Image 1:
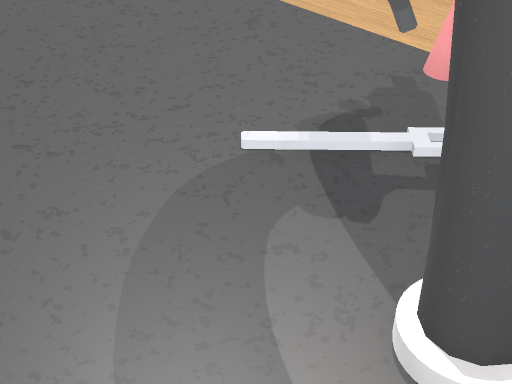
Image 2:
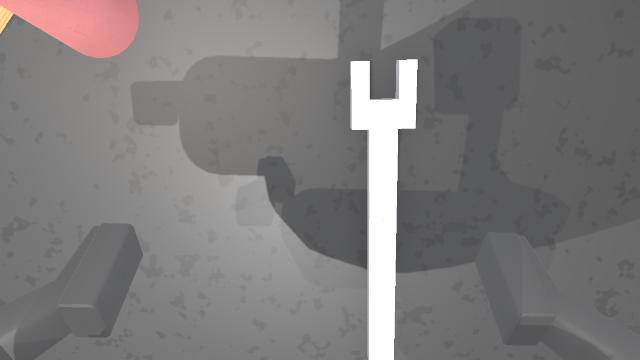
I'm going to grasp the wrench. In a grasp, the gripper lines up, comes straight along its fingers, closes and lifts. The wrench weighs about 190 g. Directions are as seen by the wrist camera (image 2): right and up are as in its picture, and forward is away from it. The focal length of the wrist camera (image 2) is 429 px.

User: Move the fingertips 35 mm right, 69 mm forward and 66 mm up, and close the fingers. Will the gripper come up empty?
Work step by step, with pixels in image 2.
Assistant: Open fingertips: [285, 66] and [500, 72]
Their height above the table: 28 mm
Way in: clear.
Between the pads: nothing. They close 19 mm short of it.
Answer: Yes

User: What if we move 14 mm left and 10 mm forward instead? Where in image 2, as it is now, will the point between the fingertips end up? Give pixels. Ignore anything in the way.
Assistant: [263, 238]

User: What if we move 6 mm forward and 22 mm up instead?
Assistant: [311, 164]
